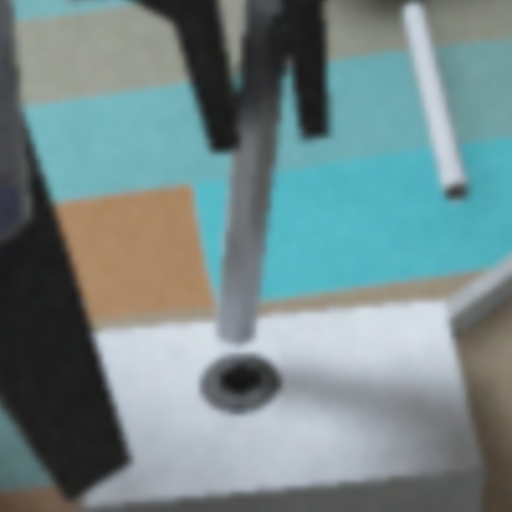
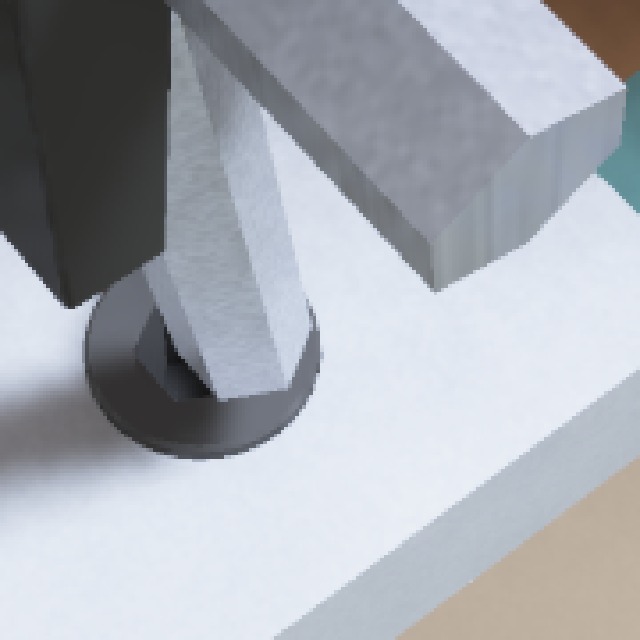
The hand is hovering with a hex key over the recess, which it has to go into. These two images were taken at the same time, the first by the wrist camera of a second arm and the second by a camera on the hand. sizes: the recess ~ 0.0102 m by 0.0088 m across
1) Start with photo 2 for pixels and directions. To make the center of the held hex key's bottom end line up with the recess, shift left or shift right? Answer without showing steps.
Left
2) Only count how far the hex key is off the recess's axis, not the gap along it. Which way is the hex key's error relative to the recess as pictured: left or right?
Right
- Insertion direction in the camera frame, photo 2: [0.09, 0.47, 0.88]
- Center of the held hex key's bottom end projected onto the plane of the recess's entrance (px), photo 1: [237, 362]
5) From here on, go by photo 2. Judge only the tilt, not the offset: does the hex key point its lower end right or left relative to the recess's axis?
Right
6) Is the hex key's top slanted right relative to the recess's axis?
No
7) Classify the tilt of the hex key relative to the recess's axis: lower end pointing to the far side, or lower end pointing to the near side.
Far side
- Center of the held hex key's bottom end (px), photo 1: [234, 335]
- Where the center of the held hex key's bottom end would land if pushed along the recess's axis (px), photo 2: [247, 392]
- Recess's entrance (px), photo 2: [201, 342]
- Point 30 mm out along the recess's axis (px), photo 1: [228, 272]
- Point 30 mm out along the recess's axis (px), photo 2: [182, 117]
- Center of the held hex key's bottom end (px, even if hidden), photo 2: [245, 341]
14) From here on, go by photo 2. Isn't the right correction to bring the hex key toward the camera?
No
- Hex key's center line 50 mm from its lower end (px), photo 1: [256, 127]
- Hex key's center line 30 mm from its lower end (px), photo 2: [191, 176]
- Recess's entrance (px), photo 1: [239, 379]
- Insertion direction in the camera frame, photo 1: [0.04, 0.72, 0.70]
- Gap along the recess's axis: 8.0 mm
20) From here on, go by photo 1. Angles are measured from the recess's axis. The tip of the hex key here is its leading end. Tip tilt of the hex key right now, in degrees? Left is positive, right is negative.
+9°
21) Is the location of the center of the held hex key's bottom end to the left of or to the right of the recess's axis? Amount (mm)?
0.0 mm
